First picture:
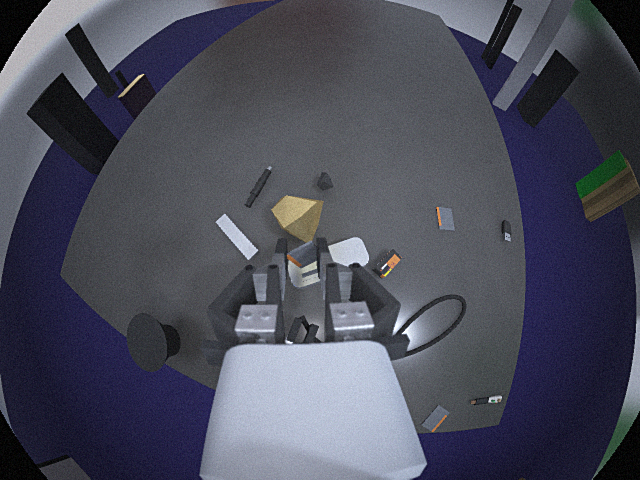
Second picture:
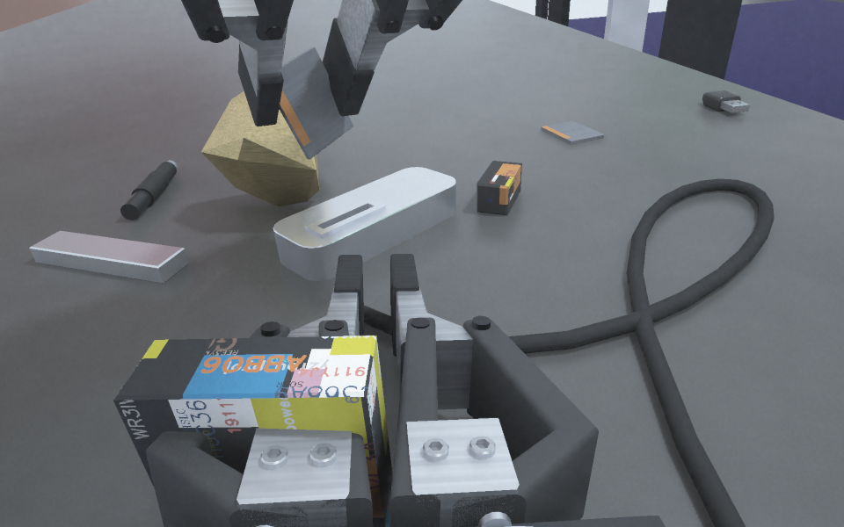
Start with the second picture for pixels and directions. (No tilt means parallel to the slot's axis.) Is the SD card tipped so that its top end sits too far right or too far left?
left

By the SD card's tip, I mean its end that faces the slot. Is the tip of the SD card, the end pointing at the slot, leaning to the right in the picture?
Yes

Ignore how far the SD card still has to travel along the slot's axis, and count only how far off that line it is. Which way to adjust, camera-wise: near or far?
Near.

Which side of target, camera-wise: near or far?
Far.

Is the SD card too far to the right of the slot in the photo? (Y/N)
N

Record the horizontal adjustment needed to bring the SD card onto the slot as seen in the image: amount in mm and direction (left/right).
2.0 mm right
